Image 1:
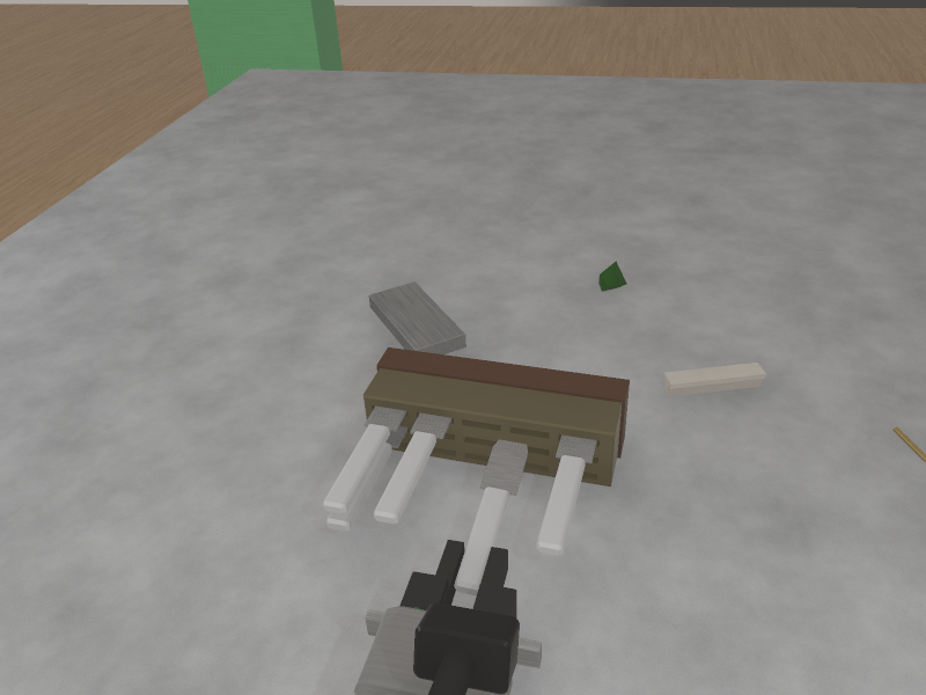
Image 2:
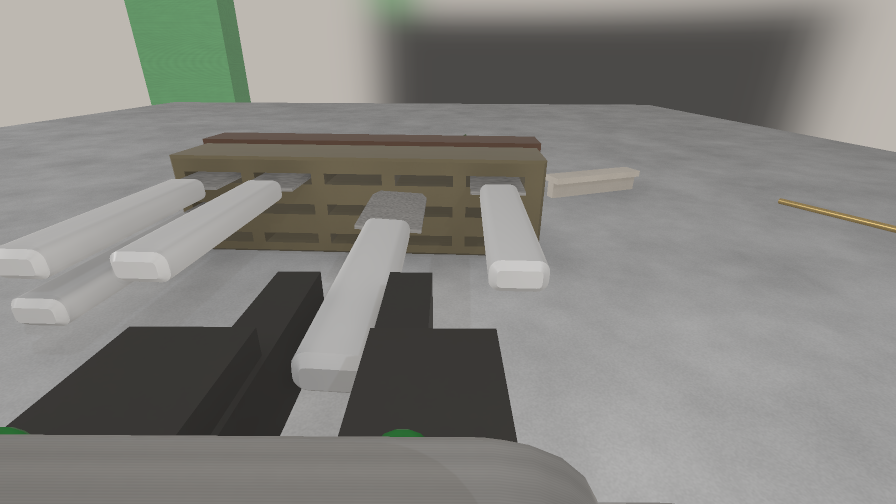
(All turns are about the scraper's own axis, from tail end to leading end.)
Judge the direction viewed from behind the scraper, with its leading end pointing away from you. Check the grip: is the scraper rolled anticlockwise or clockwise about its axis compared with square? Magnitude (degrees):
4° clockwise
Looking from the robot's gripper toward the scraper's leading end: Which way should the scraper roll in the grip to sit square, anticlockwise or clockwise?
Anticlockwise
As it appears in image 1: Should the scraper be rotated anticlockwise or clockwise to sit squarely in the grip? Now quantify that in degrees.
4° anticlockwise
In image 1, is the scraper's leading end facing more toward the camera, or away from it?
Away
